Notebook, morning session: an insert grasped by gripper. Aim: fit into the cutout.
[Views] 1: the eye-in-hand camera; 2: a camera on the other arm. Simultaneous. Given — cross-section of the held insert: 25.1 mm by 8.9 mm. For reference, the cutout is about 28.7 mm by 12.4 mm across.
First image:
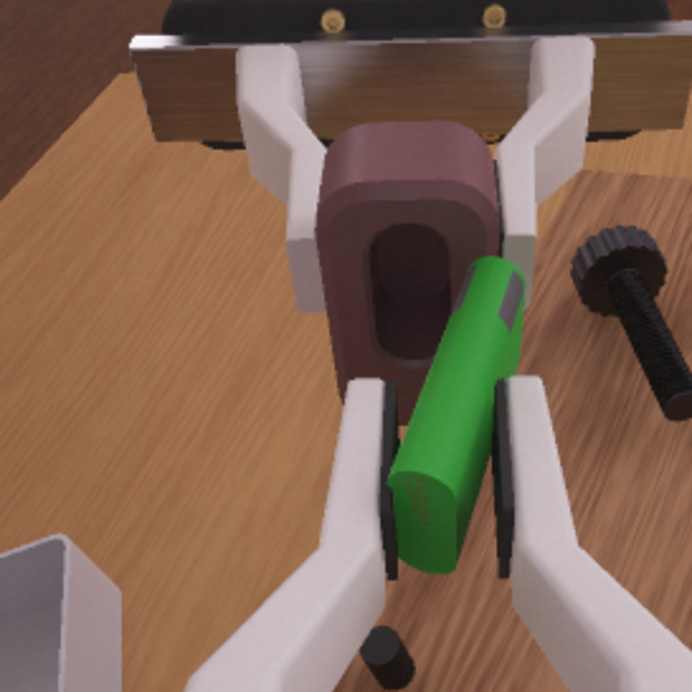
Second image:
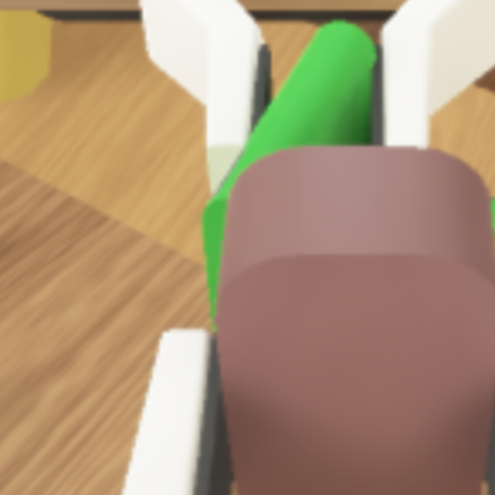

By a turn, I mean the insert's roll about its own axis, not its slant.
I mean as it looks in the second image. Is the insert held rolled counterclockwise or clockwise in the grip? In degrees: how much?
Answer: Clockwise, 0.5 degrees
